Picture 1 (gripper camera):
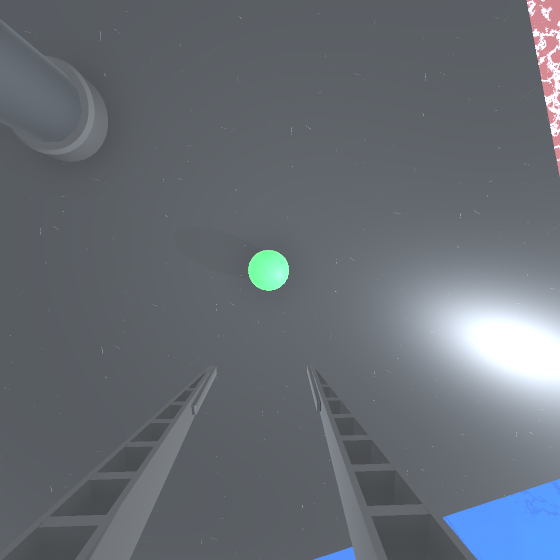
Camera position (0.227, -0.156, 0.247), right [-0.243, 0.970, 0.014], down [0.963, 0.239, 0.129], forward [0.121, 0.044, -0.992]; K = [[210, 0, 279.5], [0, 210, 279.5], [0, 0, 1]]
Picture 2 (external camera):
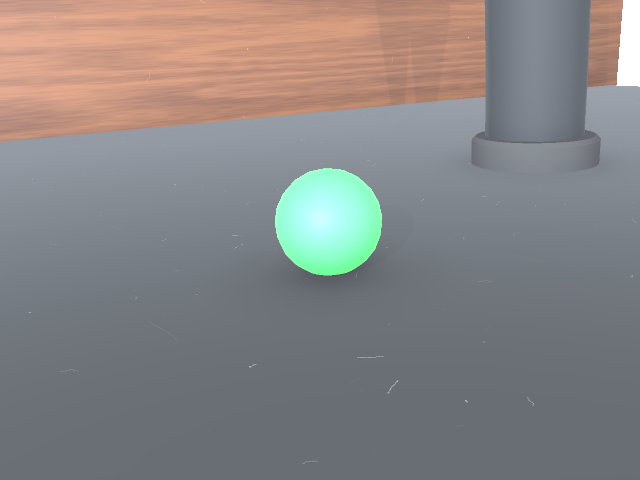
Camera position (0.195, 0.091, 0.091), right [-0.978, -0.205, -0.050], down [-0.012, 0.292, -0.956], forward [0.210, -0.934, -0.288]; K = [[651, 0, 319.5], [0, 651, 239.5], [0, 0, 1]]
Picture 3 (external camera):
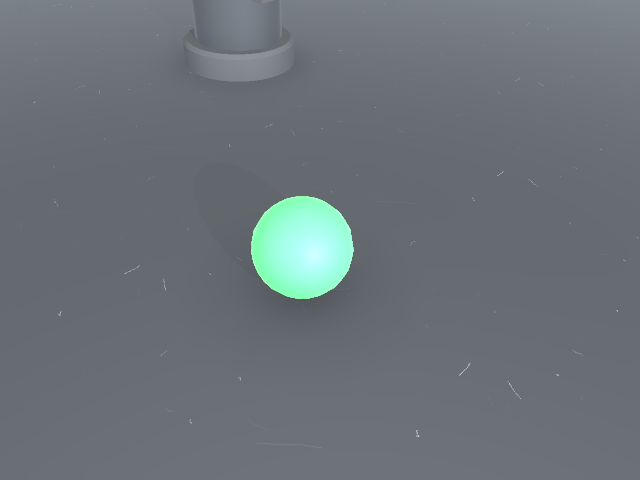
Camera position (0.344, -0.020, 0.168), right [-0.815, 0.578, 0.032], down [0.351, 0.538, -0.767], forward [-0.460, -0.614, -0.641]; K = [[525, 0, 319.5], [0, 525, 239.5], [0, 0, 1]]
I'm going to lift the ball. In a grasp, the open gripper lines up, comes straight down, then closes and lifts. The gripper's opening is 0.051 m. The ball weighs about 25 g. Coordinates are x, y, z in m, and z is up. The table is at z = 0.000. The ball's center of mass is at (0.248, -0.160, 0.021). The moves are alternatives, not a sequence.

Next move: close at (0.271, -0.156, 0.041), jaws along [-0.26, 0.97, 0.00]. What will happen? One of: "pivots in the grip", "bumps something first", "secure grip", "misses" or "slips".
misses

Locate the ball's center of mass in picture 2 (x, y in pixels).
(328, 222)

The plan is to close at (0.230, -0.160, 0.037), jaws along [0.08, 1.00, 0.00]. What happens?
The fingers miss it, and close on air.

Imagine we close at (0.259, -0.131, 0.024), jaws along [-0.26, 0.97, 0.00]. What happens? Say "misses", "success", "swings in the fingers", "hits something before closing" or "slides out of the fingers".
hits something before closing

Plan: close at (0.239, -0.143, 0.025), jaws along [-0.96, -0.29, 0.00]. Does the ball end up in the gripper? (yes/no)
no

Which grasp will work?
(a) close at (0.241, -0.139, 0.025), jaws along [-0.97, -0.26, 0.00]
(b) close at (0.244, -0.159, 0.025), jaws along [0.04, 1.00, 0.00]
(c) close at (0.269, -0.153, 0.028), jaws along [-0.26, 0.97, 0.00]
(b)

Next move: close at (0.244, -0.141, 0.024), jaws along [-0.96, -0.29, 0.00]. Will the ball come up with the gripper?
No
